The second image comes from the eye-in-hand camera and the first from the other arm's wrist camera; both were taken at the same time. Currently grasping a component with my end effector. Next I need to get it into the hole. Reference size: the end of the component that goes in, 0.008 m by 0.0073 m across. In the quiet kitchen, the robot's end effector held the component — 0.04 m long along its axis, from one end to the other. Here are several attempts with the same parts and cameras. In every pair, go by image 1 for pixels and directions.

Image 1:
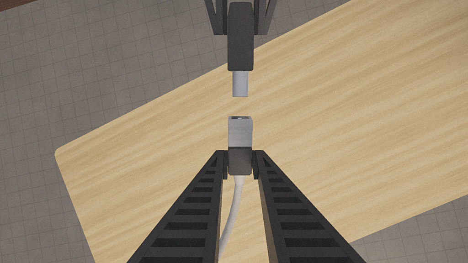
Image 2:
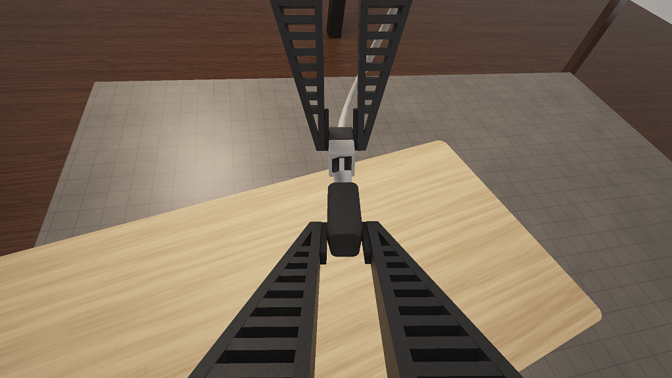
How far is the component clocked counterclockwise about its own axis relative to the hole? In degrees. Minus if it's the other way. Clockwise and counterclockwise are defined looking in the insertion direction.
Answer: 0
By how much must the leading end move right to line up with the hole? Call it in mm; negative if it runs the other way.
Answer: 0.0
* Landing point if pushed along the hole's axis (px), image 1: [239, 117]

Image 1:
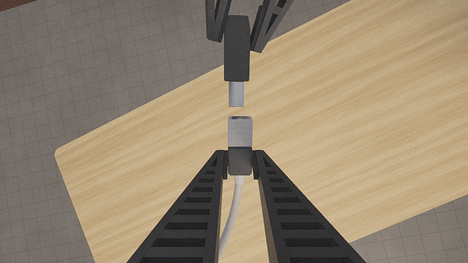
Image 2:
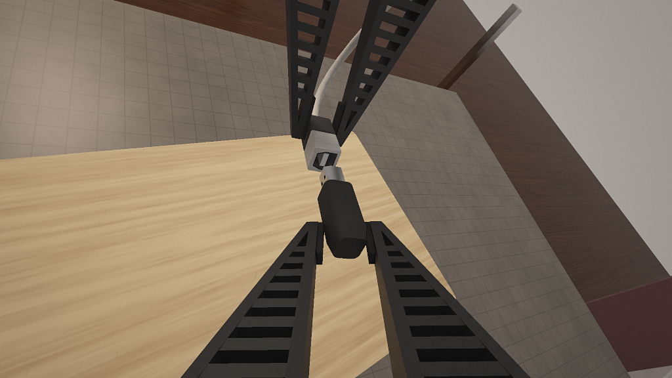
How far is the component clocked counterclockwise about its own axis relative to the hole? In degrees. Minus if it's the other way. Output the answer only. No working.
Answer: -1
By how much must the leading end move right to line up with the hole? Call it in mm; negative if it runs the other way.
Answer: 1.8
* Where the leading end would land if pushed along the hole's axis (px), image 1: [236, 117]

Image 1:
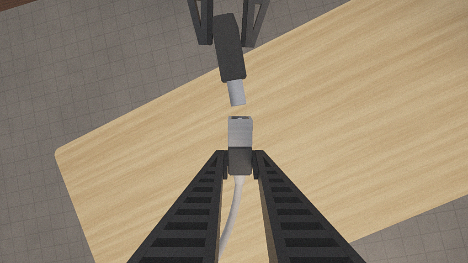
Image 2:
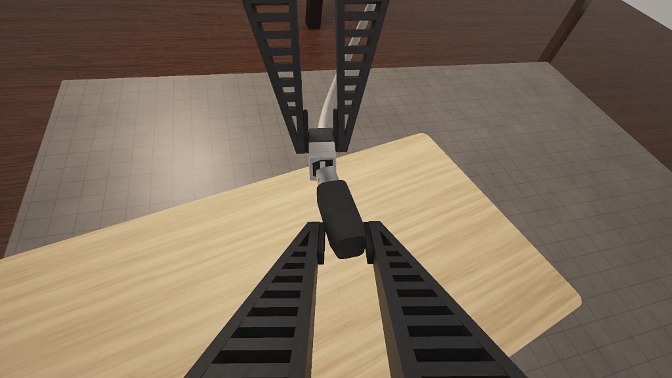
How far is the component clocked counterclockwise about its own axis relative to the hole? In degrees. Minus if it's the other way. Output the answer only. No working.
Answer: 0
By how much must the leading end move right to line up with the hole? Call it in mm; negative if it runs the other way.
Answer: 0.6
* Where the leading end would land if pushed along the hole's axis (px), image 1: [238, 118]

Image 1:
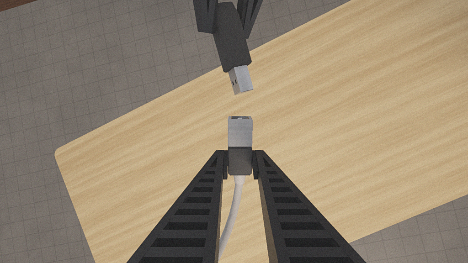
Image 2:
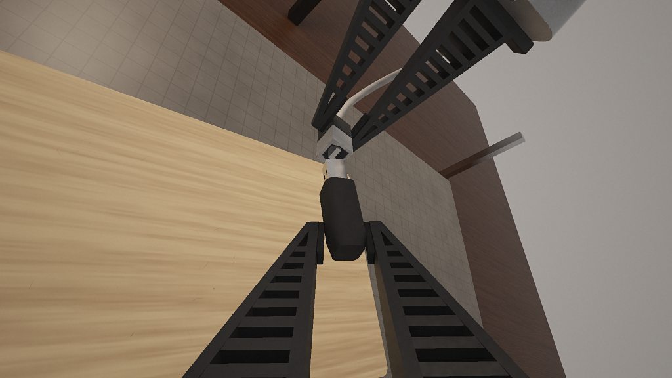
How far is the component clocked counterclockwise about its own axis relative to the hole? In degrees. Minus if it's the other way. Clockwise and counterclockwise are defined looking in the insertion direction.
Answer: 22
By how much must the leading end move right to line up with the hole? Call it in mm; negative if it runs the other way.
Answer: -2.2
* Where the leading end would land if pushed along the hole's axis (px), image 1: [244, 117]
